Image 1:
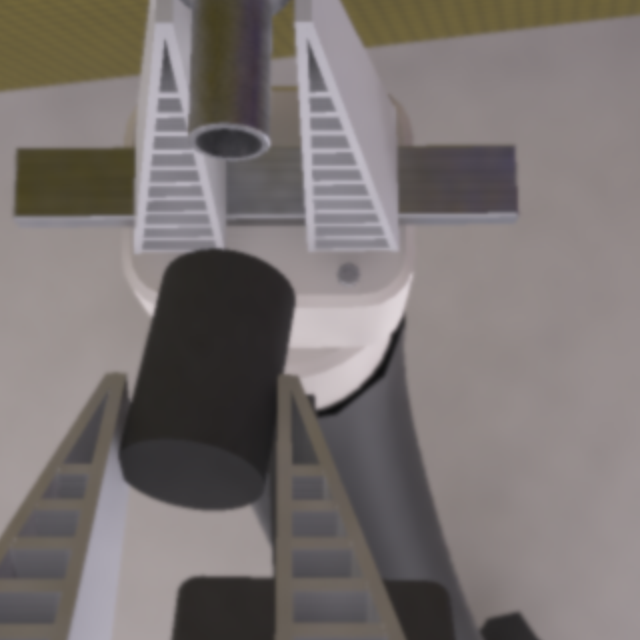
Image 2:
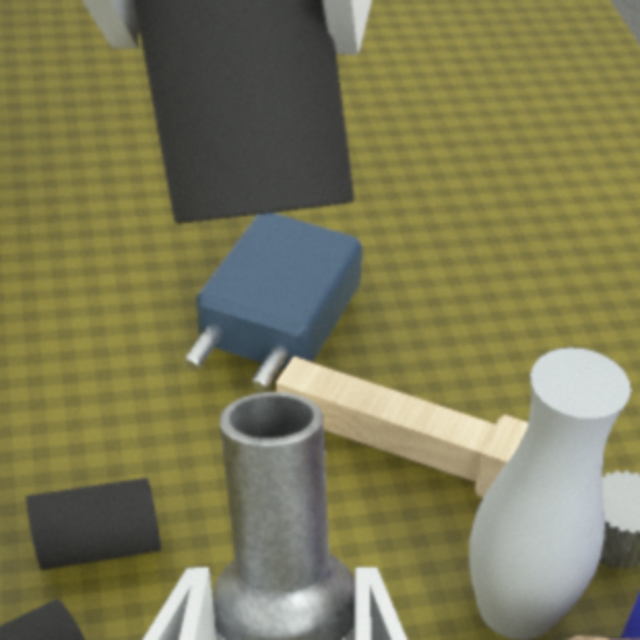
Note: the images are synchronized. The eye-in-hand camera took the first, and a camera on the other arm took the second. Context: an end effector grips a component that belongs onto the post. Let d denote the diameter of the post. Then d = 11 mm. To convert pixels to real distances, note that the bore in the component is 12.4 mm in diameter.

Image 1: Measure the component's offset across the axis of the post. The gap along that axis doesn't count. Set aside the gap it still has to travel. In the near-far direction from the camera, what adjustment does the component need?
Move it farther from the camera.
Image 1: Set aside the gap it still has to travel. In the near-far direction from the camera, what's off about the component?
It's too near the camera.
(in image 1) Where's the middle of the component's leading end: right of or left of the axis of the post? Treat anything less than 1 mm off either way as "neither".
neither
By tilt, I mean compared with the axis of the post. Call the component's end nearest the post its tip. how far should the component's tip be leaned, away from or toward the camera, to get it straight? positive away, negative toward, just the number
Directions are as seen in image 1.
-19°
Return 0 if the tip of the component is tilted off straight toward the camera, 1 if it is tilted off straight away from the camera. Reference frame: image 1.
1
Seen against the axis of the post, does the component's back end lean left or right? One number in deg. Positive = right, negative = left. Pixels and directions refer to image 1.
-8
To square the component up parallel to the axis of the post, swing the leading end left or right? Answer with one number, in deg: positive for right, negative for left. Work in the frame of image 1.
-8
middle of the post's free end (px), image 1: (228, 143)
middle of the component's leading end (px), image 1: (229, 290)
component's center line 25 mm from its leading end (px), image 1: (193, 460)
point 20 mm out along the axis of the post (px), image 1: (225, 285)
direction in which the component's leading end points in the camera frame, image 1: [0.11, -0.85, 0.52]
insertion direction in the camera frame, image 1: [0.00, -0.98, 0.21]
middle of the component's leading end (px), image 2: (265, 213)
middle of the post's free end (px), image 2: (271, 416)
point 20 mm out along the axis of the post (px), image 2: (257, 232)
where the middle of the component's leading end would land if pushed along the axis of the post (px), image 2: (279, 408)
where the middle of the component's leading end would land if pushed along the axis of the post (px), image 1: (233, 137)
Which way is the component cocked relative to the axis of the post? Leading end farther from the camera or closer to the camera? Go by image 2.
closer
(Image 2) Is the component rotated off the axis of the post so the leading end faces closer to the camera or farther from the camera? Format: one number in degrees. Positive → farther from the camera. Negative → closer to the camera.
-20
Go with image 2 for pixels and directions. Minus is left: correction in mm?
-1 mm
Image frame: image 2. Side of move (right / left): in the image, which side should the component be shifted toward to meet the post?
Left
